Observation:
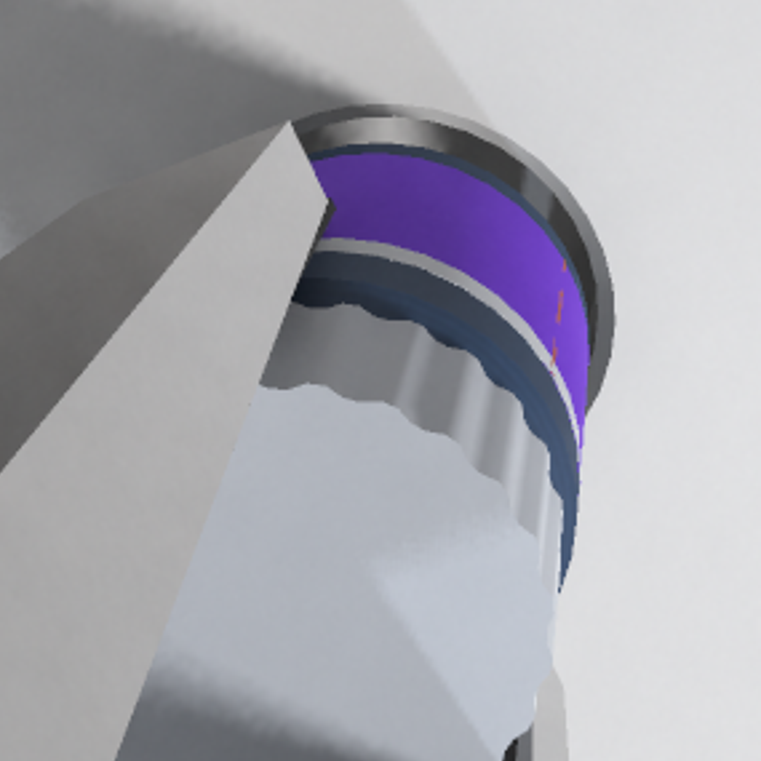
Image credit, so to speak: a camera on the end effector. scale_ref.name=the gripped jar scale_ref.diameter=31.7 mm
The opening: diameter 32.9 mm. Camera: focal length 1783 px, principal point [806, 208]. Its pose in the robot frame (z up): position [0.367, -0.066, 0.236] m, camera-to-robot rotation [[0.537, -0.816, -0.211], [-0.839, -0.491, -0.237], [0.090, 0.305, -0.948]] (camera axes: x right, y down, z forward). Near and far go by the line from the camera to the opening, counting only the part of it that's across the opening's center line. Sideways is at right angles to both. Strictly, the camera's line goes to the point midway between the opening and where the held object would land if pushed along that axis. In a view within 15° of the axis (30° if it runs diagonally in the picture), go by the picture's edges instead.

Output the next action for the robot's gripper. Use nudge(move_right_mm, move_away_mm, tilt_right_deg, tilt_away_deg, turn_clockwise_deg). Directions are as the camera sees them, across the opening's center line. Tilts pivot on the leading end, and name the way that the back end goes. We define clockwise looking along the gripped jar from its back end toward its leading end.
nudge(0.0, 0.0, 0, 0, 0)
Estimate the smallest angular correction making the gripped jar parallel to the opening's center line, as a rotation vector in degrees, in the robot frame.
[0, 0, 0]
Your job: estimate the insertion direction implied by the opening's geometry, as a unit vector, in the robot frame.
[0.00, 0.00, -1.00]
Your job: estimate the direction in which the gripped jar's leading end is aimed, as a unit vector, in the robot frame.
[0.00, 0.00, -1.00]
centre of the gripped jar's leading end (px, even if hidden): [391, 325]
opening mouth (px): [394, 317]
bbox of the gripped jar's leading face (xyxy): [214, 161, 564, 481]
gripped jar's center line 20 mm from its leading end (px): [353, 431]
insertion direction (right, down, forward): [-0.09, -0.30, 0.95]
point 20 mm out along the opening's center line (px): [357, 419]
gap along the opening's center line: 2 mm
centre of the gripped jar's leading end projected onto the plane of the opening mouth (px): [394, 317]
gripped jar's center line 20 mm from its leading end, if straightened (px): [353, 431]
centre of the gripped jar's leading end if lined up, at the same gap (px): [390, 325]
